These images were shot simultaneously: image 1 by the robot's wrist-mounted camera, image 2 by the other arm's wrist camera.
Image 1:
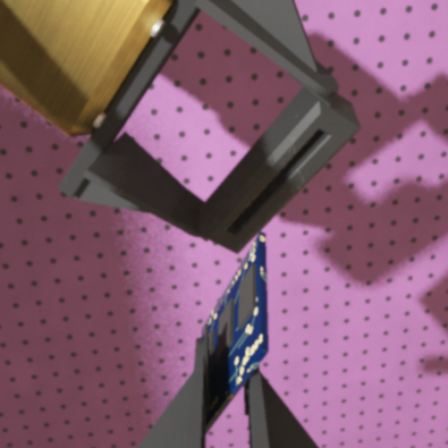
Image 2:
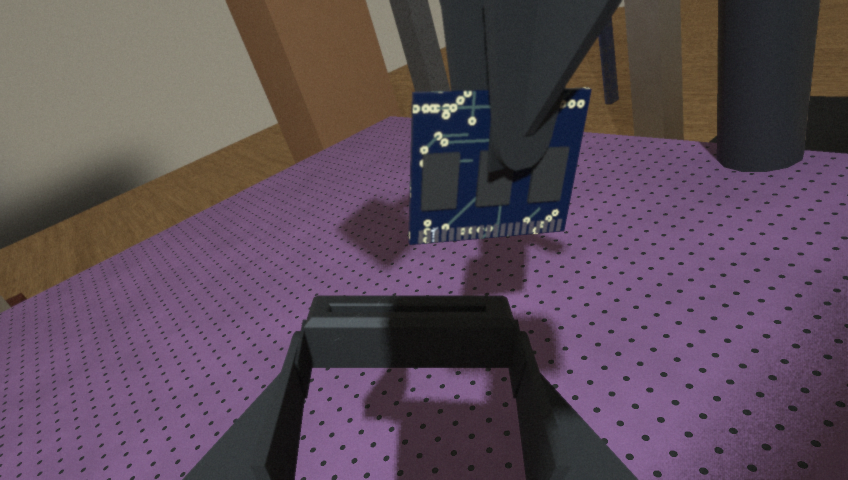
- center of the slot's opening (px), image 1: [273, 187]
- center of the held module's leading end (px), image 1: [231, 283]
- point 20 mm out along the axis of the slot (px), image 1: [279, 232]
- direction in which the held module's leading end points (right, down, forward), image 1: [0.06, -0.64, 0.77]
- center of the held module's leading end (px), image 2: [488, 237]
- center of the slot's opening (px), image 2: [408, 307]
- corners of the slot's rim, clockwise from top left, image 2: [330, 304], [486, 304], [487, 311], [328, 311]
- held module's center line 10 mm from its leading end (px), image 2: [492, 202]
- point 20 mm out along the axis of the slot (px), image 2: [408, 244]
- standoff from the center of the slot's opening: 22.6 mm
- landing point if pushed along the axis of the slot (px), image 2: [483, 309]
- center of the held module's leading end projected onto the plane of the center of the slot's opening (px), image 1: [229, 230]

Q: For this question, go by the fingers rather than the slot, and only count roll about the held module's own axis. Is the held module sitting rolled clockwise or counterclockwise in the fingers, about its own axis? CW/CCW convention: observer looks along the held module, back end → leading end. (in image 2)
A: clockwise

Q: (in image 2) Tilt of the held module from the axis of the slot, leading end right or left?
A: left

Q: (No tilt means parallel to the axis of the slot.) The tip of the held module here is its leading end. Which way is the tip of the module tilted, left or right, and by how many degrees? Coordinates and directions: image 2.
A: Left, 2 degrees

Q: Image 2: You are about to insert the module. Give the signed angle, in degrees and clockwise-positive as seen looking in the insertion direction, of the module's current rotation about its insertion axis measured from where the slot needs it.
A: -13°

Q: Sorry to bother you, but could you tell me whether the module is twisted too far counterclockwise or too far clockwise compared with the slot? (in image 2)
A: Counterclockwise

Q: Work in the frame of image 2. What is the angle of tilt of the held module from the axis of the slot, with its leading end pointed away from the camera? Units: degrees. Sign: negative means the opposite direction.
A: 3

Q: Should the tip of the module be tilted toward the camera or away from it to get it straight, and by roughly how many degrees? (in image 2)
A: Toward the camera, 3°
